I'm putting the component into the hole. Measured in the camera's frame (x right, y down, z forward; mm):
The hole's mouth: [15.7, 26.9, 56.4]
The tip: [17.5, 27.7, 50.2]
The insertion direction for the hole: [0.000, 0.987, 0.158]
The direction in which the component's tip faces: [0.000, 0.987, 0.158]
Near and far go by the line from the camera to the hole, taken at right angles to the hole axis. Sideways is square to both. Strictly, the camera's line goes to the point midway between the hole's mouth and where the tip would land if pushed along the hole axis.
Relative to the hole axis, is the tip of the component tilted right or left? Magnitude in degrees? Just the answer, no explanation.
0°

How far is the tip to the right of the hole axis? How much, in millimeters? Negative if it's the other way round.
3.8

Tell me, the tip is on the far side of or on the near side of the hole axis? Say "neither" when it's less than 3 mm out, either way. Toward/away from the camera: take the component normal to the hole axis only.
Near side

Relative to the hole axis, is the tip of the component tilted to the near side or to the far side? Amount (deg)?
0°
